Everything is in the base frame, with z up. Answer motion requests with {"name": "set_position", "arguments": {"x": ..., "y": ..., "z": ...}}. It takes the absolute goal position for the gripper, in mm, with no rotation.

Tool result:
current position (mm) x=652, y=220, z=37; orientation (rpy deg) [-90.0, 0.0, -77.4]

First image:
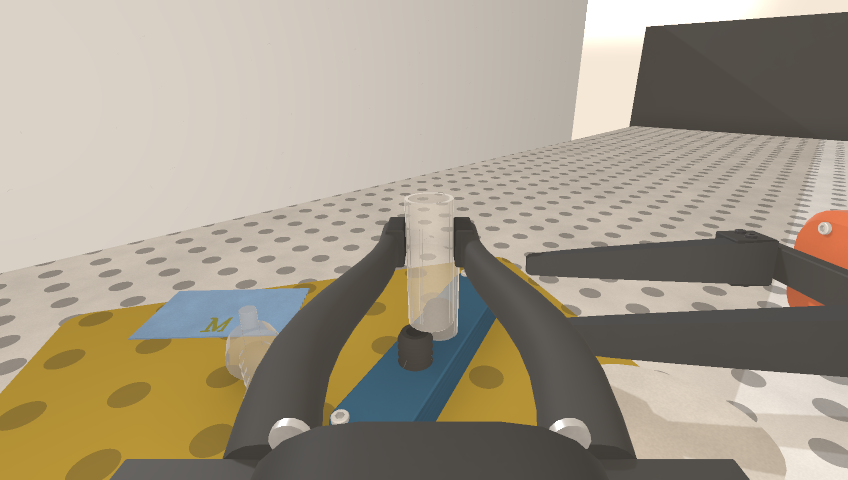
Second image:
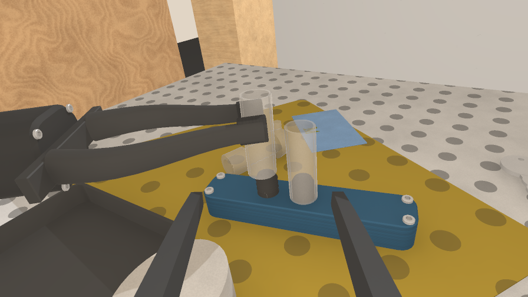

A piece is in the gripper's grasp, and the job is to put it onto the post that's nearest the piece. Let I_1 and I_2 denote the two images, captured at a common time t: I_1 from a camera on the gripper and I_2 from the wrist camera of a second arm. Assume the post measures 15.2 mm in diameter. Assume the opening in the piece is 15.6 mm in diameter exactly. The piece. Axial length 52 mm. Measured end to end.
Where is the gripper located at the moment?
x=652, y=220, z=37
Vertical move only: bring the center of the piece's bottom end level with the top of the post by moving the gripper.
{"name": "set_position", "arguments": {"x": 652, "y": 220, "z": 30}}
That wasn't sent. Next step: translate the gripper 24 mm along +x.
{"name": "set_position", "arguments": {"x": 676, "y": 220, "z": 37}}
